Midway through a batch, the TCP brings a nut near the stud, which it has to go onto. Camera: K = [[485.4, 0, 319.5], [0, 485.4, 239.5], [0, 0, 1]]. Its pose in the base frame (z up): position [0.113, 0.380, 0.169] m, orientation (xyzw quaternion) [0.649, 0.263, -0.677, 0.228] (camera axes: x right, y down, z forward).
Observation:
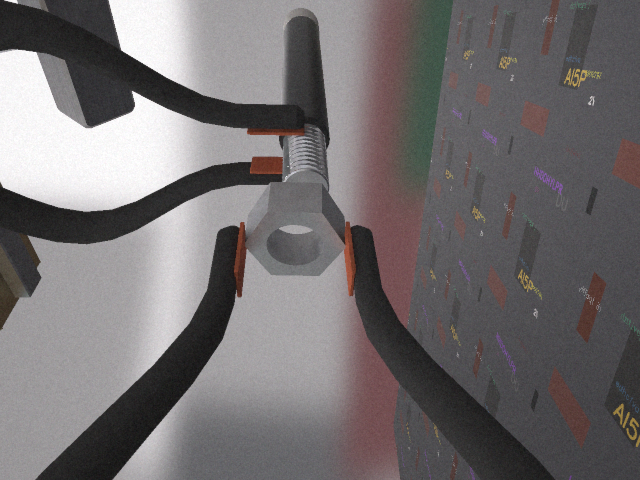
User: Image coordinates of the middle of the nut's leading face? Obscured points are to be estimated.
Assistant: (296,214)
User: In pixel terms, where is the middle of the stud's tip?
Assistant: (305,189)
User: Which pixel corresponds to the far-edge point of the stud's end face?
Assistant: (306,207)
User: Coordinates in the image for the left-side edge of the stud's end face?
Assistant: (282,189)
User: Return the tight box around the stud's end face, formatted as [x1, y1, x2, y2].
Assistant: [282, 169, 329, 207]
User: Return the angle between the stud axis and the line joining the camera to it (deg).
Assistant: 36°
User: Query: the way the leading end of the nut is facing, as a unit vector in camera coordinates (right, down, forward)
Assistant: [0.00, -0.70, 0.72]
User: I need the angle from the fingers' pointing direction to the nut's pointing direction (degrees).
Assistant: 3°
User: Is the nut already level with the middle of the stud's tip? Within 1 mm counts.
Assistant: No
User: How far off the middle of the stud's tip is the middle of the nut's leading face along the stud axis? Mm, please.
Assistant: 9.9 mm
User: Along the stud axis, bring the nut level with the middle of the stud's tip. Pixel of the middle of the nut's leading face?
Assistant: (296,189)
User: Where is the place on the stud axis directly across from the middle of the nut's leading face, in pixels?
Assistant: (306,214)
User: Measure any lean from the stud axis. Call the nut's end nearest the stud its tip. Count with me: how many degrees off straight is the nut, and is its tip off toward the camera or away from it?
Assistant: 2 degrees, toward the camera.
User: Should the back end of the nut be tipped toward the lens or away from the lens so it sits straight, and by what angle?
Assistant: Toward the lens, 2°
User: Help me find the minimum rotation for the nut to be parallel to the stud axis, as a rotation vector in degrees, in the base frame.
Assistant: [0, 2, 2]
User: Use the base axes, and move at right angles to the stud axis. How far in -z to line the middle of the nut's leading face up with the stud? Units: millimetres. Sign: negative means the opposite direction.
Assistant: 2.3
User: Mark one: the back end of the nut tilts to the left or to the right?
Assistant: left
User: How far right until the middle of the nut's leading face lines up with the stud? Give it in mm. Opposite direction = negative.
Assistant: 2.3
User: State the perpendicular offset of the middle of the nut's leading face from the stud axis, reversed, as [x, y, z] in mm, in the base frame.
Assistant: [-0.2, 0.1, -2.3]
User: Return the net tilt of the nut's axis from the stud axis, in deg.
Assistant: 3°
